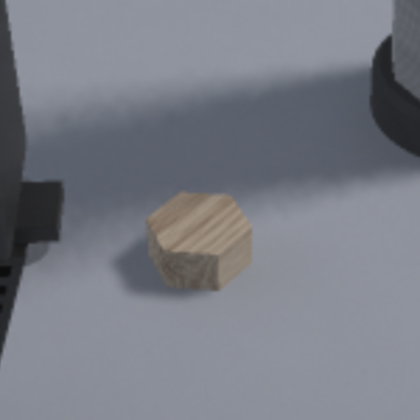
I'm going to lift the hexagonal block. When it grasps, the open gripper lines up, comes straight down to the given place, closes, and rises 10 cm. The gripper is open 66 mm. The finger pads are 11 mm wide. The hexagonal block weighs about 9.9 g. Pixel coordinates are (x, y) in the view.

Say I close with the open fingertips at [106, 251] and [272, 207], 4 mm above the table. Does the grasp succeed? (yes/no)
yes
